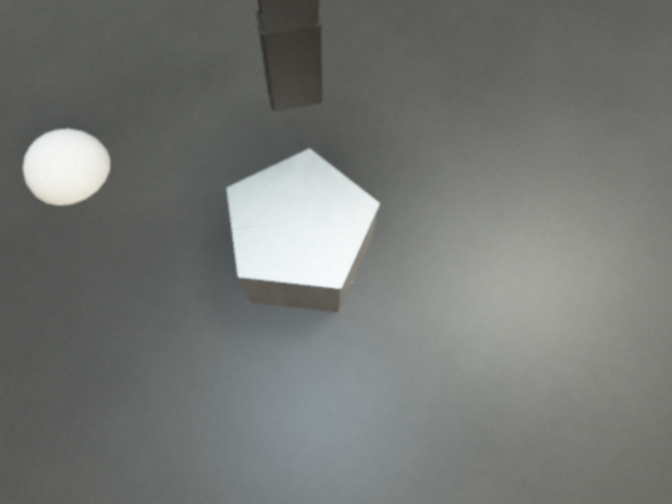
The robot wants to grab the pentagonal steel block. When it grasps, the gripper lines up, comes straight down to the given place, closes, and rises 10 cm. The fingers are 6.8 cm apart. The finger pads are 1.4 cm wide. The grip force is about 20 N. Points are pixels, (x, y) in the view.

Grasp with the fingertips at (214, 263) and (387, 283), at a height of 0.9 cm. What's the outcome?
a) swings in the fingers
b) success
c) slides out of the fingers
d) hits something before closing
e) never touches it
b
